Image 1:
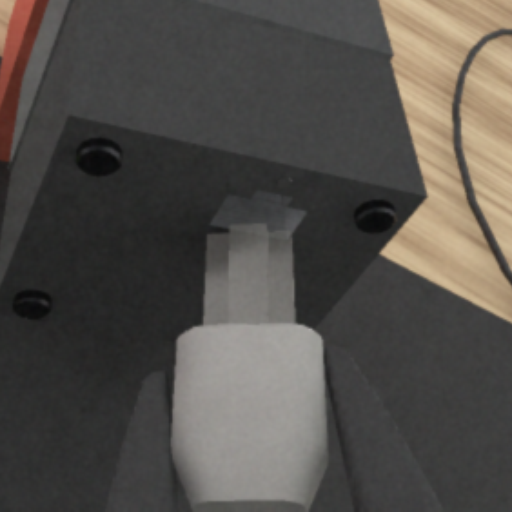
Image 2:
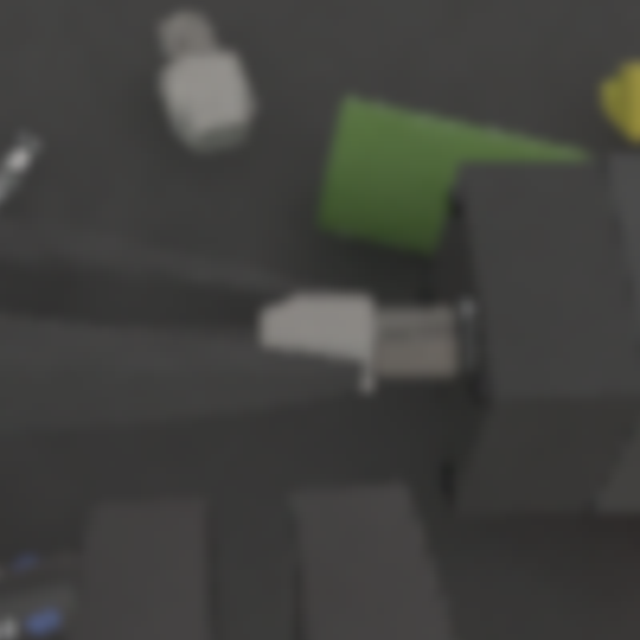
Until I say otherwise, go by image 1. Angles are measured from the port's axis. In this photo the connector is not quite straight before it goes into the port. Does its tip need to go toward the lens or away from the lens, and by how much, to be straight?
Away from the lens, 3.7°
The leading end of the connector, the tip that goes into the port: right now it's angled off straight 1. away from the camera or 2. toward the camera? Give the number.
2
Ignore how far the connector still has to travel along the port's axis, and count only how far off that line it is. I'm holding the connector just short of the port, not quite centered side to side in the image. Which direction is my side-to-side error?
Leftward.
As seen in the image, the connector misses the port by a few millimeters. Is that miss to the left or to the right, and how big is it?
To the left, 1.4 mm
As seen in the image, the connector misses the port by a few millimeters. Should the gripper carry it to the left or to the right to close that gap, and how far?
To the right, 1.4 mm
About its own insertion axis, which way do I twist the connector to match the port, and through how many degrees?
Clockwise, through 26.9 degrees.
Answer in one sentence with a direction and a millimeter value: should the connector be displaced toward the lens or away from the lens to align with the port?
It should be displaced 2.9 mm toward the lens.
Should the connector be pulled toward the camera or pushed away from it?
pulled
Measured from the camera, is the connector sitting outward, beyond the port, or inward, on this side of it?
Outward
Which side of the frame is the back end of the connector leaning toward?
Left
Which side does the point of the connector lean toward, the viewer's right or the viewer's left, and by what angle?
The viewer's right, 4.6°
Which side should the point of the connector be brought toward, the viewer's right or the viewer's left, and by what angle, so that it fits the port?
The viewer's left, 4.6°
